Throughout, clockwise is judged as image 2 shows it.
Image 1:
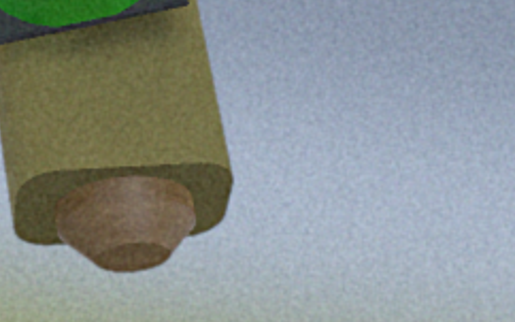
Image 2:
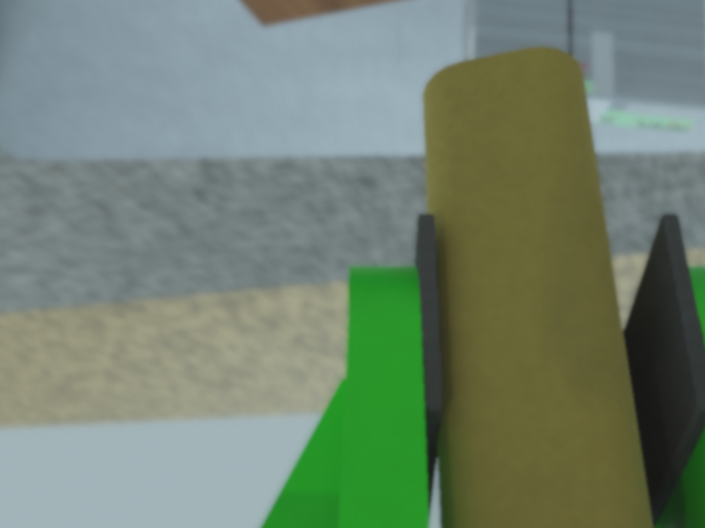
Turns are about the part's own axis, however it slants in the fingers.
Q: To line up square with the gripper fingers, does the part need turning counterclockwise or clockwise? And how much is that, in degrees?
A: Clockwise, 15.3°

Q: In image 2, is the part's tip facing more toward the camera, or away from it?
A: Away
